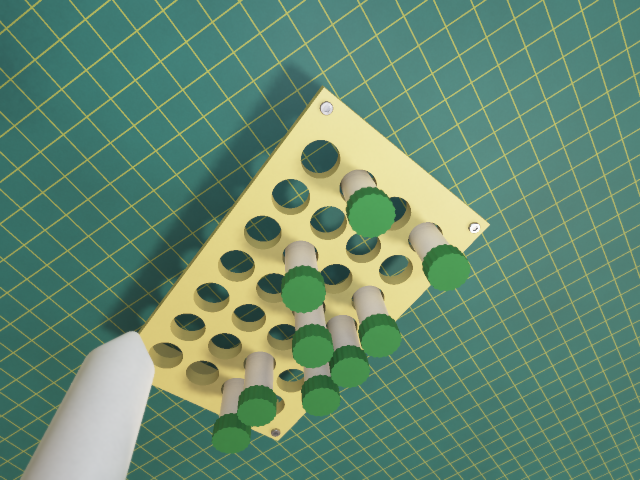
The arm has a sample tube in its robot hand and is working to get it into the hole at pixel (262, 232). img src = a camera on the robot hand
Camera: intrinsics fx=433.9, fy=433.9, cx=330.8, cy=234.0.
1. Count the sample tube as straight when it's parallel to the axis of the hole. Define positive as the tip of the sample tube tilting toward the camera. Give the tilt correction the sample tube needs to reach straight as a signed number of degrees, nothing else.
7

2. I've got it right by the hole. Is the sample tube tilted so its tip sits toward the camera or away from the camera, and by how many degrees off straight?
Tip away from the camera, 7°

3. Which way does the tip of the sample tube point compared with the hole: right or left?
Left

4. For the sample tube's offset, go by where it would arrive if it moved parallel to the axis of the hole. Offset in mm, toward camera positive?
7 mm

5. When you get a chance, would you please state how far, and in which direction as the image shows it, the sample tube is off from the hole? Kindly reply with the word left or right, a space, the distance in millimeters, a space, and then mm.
left 30 mm

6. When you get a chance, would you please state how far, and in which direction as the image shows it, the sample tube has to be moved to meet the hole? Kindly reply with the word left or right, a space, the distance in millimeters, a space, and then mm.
right 30 mm
